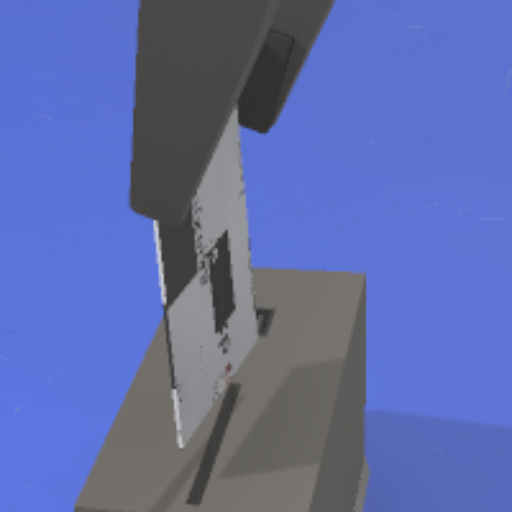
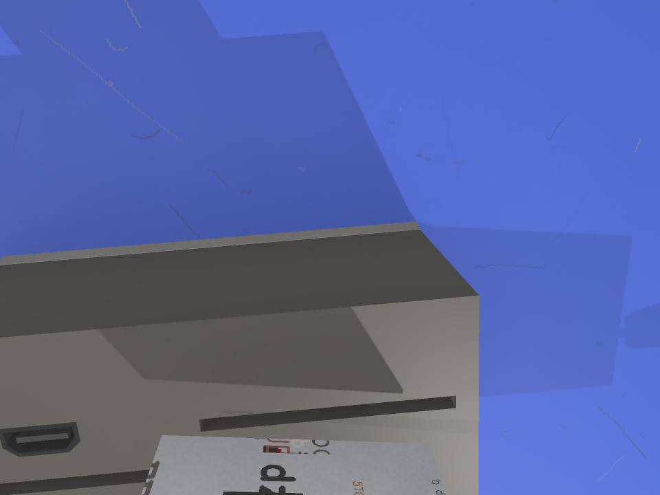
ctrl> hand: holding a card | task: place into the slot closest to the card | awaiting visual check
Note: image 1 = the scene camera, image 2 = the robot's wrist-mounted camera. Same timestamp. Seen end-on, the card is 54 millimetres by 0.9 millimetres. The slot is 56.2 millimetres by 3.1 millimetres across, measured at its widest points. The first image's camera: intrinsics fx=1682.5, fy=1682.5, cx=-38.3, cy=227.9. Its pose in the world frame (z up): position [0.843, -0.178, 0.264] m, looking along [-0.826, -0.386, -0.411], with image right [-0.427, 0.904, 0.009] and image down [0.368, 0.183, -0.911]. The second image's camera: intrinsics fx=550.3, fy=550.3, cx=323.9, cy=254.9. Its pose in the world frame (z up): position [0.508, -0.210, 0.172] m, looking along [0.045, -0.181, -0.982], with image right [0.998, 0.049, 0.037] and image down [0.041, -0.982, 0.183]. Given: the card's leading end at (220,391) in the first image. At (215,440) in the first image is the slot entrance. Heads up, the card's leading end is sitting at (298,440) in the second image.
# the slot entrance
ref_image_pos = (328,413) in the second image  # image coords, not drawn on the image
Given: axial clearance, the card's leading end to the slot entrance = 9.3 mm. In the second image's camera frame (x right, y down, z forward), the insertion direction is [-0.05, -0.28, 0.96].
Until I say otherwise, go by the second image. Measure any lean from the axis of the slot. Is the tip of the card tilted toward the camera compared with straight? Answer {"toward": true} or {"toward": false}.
{"toward": true}
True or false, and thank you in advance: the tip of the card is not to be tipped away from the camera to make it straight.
False
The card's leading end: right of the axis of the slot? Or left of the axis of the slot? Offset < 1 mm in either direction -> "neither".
left
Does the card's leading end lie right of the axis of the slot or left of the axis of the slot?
left
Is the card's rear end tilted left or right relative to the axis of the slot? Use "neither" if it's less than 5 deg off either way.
neither
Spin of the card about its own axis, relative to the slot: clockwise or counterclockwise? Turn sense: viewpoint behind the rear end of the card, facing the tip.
clockwise
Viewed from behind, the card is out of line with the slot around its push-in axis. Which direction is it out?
Clockwise
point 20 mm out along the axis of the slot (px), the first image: (213,363)
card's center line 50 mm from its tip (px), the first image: (200,191)
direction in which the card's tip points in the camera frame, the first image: [0.15, 0.92, 0.37]
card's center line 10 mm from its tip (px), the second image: (298,475)
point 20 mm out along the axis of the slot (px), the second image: (334,474)
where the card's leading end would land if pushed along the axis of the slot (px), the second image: (298,415)
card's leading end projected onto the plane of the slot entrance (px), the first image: (222,426)
